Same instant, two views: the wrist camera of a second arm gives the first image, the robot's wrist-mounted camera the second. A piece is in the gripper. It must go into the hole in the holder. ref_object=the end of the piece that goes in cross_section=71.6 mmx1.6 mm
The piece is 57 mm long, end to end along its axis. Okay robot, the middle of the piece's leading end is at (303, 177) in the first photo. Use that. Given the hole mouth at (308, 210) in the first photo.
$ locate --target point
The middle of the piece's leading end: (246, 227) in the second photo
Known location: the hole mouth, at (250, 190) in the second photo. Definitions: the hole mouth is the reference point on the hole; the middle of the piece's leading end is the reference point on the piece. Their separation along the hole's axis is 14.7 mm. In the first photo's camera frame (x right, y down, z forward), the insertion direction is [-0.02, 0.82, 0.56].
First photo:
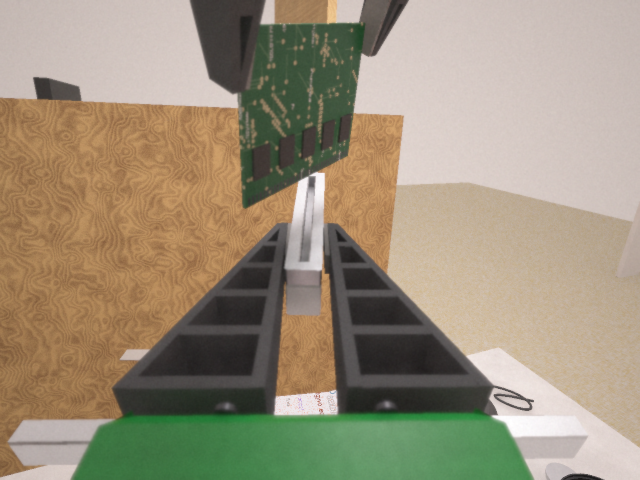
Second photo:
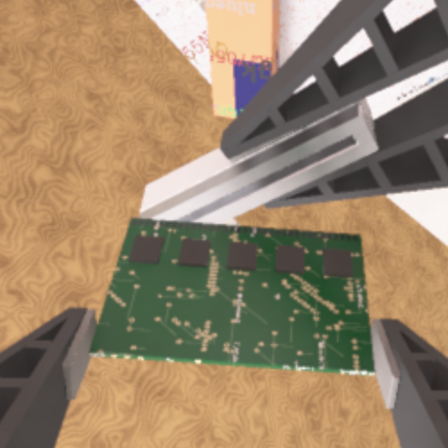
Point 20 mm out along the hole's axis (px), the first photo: (309, 169)
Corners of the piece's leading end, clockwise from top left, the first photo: (245, 206), (343, 156), (346, 157), (248, 207)
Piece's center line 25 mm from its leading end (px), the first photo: (307, 119)
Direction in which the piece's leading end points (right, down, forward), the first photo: [-0.08, 0.82, 0.57]
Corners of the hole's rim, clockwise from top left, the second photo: (156, 230), (352, 135), (357, 144), (162, 236)
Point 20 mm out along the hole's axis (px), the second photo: (248, 229)
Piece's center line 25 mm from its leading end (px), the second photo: (241, 279)
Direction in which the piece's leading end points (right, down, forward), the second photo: [0.04, -0.72, 0.70]
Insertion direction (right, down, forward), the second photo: [0.01, -0.75, 0.66]
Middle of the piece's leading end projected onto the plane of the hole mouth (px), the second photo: (247, 198)
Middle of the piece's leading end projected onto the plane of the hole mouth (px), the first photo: (303, 207)
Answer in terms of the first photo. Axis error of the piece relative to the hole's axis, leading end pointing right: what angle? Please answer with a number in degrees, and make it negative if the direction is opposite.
-3
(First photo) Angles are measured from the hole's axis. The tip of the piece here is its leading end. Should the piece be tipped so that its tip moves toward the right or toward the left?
Its tip should move toward the right.
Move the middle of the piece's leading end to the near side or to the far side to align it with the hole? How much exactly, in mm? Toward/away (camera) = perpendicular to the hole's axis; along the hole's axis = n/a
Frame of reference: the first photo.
3 mm to the near side
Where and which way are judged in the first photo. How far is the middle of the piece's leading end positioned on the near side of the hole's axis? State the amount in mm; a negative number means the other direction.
-3
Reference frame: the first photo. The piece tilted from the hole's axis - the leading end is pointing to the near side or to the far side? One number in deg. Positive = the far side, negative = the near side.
0
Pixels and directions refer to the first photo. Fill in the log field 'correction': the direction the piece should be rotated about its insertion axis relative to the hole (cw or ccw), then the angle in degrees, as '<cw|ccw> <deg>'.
ccw 33
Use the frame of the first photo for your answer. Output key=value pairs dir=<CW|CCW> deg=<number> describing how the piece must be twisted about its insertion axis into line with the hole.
dir=CCW deg=33
